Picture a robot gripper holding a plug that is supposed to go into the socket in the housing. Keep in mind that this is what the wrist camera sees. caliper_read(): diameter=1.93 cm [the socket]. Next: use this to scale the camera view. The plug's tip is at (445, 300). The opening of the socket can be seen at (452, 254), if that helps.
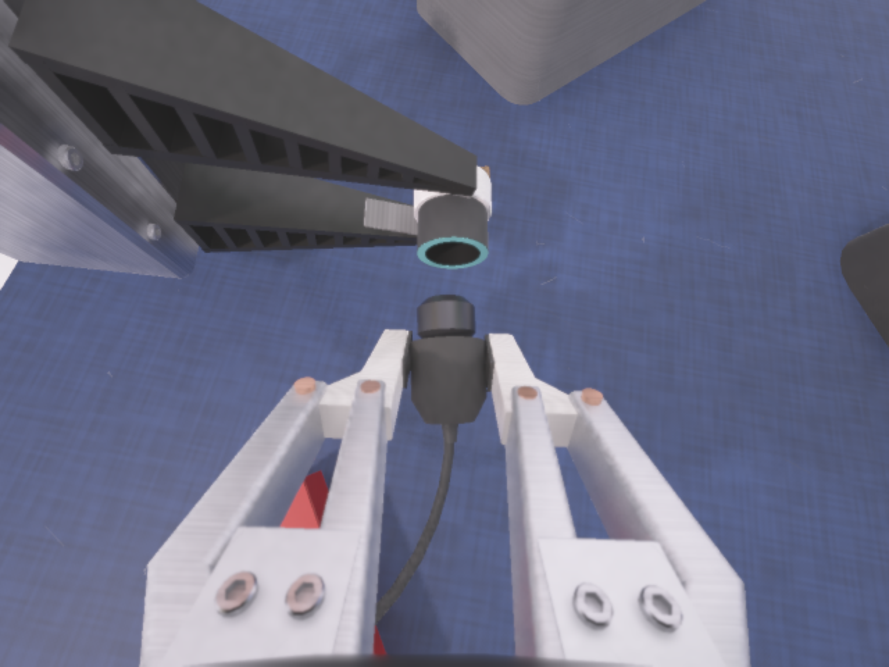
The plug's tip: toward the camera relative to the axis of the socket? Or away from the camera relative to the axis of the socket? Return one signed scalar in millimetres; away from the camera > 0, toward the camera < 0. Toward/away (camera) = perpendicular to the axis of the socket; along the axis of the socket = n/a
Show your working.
Leading end at (445, 300), socket at (452, 254)
Gap along the axis ≈ 17.4 mm
Pushed straight in, it lands at (445, 251)
Its miss has a component of 3.5 px toward the camera
Scale that way ≈ 1.3 px/mm
Offset = 3.5 / 1.3 = 2.7 mm
=> -2.7
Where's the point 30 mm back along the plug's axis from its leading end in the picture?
(448, 393)
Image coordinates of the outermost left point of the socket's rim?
(424, 254)
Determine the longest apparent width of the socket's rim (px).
56 px
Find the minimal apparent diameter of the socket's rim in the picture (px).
25 px
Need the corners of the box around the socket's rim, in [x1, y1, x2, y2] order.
[424, 241, 480, 265]
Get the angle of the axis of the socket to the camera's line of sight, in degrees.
65°
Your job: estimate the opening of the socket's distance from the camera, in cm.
11.8 cm
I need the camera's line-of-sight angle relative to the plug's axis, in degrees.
74°
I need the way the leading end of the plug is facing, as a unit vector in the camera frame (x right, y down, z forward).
[-0.03, -0.98, 0.17]
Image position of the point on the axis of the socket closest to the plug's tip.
(452, 302)
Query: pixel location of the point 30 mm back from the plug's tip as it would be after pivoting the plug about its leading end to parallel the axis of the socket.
(445, 393)
